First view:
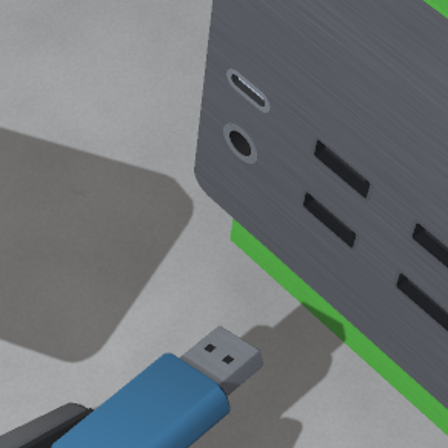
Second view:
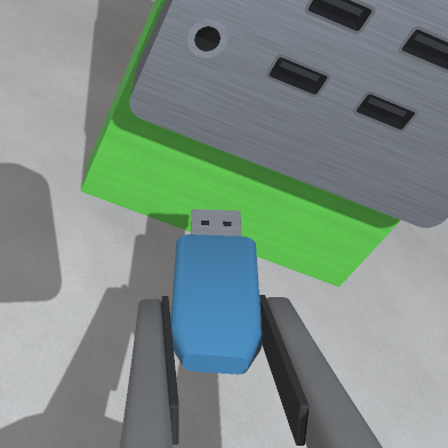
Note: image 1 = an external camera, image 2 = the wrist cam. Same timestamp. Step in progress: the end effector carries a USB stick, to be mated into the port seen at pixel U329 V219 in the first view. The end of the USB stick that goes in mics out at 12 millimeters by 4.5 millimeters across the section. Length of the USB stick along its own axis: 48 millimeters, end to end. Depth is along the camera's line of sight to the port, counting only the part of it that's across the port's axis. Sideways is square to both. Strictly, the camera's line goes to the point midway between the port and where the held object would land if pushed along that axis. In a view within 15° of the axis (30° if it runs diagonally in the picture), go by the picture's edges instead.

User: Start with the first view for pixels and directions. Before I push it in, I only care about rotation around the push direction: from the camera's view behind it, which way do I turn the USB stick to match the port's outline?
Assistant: Clockwise
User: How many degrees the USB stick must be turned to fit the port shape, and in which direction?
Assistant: 23° clockwise
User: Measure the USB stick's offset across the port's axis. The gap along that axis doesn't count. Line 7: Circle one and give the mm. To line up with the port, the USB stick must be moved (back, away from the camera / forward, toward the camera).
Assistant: Forward, toward the camera, 33.9 mm
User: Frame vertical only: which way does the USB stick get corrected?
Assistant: Toward the top
